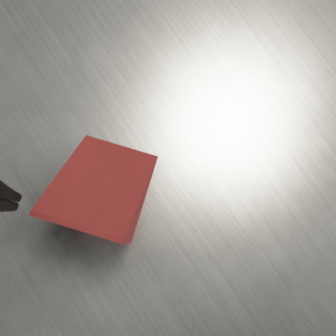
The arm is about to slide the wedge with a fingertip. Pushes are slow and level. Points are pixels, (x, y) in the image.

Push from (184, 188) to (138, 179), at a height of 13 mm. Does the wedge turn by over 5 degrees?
Yes.
